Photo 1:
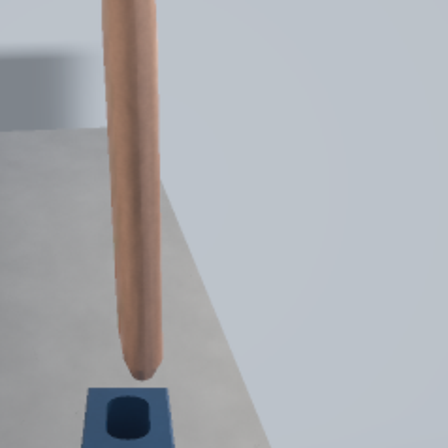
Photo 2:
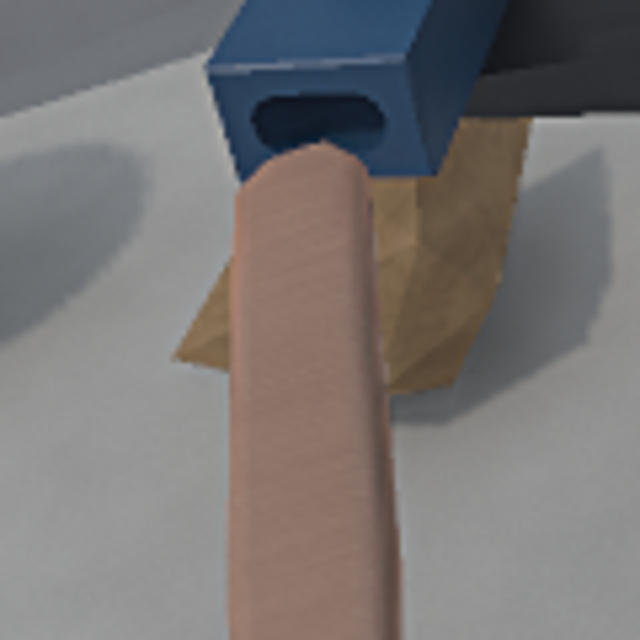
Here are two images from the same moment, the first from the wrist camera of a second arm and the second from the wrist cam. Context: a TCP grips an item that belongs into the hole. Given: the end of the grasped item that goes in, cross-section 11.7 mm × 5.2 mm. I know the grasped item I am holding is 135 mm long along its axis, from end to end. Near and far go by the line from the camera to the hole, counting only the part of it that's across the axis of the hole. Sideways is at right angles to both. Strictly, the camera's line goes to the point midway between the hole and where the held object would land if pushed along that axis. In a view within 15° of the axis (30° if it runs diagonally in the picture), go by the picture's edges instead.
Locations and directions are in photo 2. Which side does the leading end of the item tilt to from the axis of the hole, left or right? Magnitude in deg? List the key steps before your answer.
Leading end at (301, 165)
50 mm back along its center line: (314, 613)
If it were straight, that would be at (75, 612)
The difference has a component of 211.8 px right
At about 15.84 px/mm, that's 211.8 / 15.84 = 13.4 mm
Its tail end leans asin(13.4 / 50) = 16° that way, so its leading end points left
So: 16° left
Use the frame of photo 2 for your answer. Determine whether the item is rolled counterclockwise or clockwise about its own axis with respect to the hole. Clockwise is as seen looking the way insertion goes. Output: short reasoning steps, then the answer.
Across its leading end, its midline runs from (262, 178) to (339, 152)
Matched to the hole, that would run from (260, 174) to (341, 156)
So it's rolled about 7° counterclockwise
So: counterclockwise
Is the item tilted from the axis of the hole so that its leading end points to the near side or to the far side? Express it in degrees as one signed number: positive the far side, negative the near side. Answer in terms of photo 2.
9
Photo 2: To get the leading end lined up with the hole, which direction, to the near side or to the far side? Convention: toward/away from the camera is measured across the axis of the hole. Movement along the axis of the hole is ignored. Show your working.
Photo 2: leading end at (301, 165), hole at (318, 124)
Photo 1: leading end at (140, 363), hole at (127, 416)
Let g be the gap along the axis, d the offset away from photo 2's camera, and s the offset to the right in photo 2
s ≈ 0.2 mm
In photo 2 it looks 3.7 mm out along the axis: 0.62 g + 0.78 d = 3.7
In photo 1 it looks 7.2 mm out along the axis: 0.88 g + 0.28 d - 0.39 s = 7.2
Solving: g = 9.0 mm, d = -2.5 mm
So: far side
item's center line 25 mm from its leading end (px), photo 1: (135, 209)
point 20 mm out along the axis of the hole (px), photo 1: (127, 284)
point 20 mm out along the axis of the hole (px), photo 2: (248, 262)
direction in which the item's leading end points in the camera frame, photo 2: [-0.03, -0.45, 0.89]
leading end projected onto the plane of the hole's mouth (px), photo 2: (330, 106)
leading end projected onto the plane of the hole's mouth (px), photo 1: (140, 422)
